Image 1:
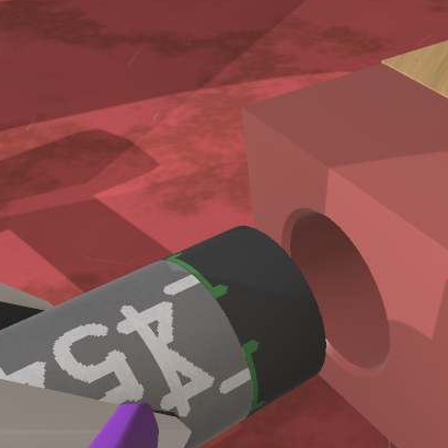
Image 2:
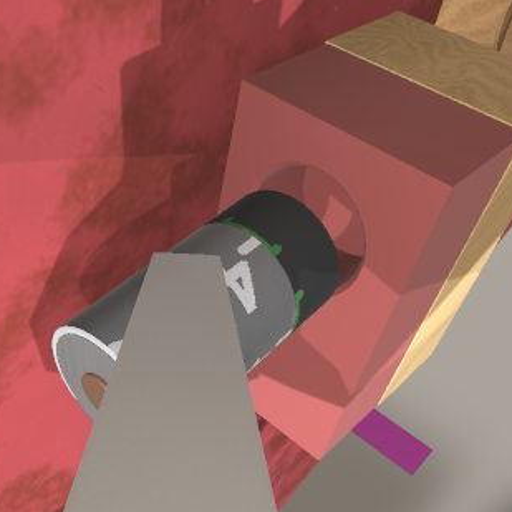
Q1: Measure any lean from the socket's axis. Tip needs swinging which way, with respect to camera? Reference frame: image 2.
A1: Away from the camera.
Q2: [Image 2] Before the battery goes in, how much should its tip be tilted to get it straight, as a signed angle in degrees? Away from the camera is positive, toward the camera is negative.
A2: +3.7°
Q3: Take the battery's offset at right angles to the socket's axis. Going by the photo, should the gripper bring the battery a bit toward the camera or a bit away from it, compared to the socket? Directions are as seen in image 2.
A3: A bit away from the camera, 3.3 mm.
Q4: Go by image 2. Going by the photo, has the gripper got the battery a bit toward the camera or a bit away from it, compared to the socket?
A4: A bit toward the camera, 3.3 mm.
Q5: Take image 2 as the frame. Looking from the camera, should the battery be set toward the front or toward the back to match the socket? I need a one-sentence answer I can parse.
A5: It should be set toward the back.
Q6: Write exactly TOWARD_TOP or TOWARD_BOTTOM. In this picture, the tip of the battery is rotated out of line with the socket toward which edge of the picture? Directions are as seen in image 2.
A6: TOWARD_TOP
